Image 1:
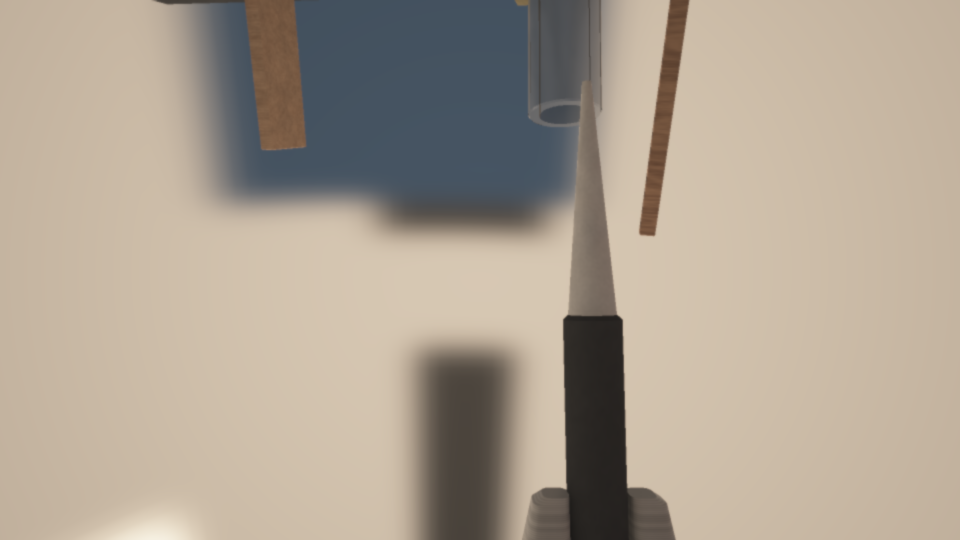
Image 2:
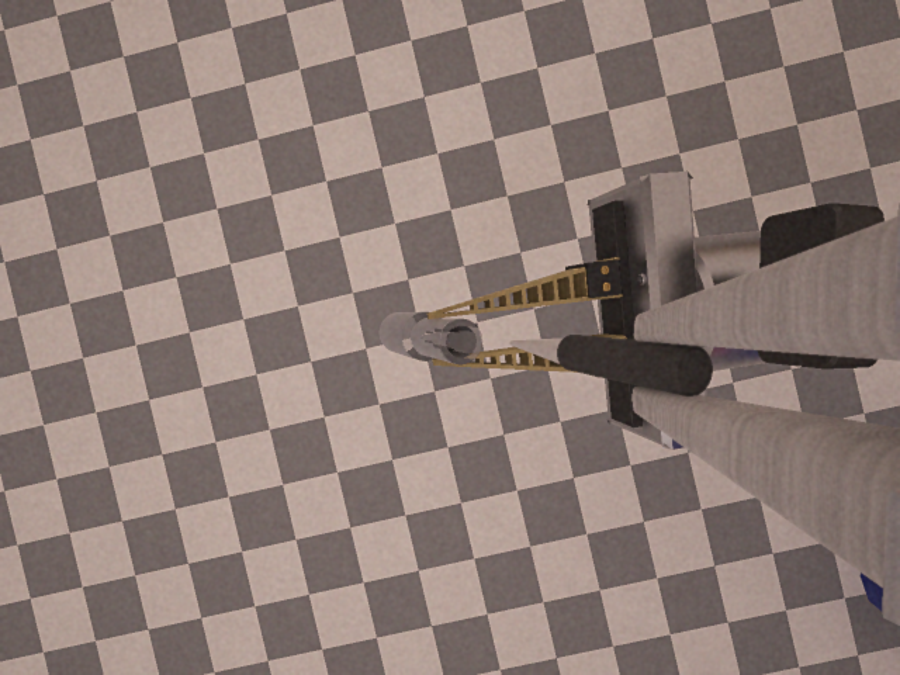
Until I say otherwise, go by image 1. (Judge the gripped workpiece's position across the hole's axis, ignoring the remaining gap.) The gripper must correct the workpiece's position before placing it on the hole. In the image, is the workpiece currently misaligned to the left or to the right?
To the right
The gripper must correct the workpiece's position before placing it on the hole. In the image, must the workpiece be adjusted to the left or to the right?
To the left
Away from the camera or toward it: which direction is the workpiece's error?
Toward the camera.
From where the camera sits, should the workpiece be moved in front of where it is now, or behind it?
behind
